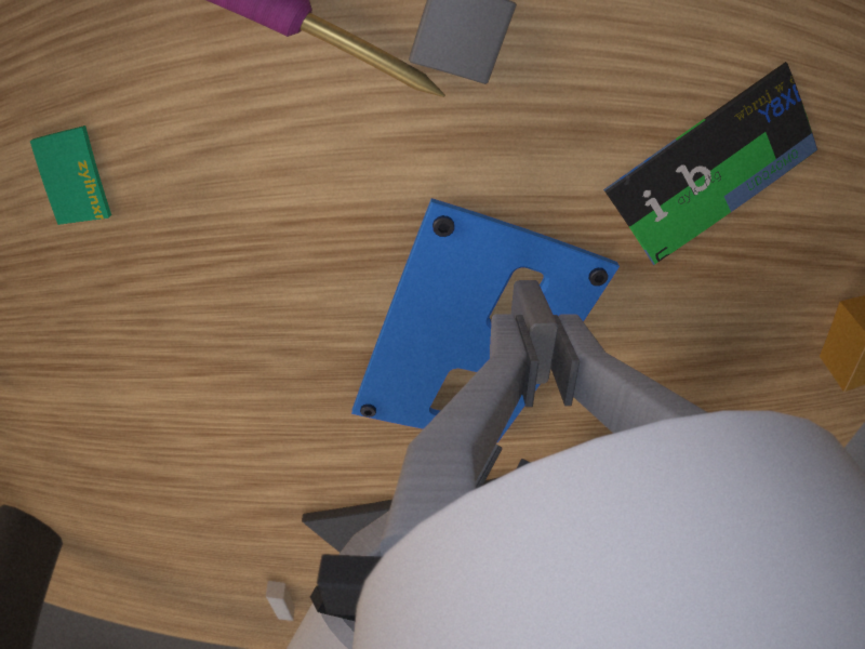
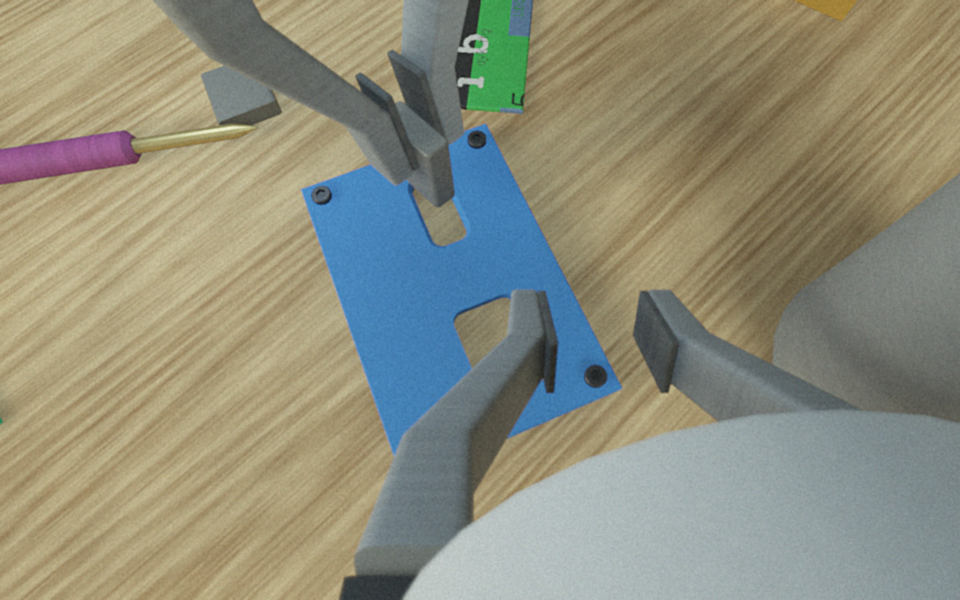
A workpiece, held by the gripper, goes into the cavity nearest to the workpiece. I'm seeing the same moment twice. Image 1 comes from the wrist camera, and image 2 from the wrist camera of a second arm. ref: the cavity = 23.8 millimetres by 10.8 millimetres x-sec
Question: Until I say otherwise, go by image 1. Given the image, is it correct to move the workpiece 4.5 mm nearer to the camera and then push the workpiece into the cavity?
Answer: Not yet. That move goes the wrong way. Swing the workpiece's tail end 4 deg to the left and 4 deg further from the camera, pivoting on its leading end. Twist it 20 deg clockwise, as seen from its tail end. Move the workpiece 4.5 mm further from the camera. Then guide it straight in.

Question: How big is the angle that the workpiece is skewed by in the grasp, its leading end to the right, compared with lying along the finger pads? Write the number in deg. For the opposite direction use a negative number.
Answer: -3
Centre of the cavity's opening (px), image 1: (517, 302)
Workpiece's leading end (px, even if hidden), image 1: (523, 309)
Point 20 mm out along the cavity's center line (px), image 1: (527, 344)
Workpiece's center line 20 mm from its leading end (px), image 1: (538, 351)
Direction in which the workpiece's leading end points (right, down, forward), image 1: [-0.06, -0.58, 0.82]
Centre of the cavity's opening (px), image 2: (438, 208)
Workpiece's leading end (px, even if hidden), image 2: (424, 181)
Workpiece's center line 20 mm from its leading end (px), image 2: (414, 133)
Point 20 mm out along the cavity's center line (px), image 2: (432, 170)
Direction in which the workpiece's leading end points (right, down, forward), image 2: [0.04, 0.42, 0.90]
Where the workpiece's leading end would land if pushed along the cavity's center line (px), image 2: (428, 199)
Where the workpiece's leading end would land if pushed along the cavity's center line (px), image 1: (517, 290)
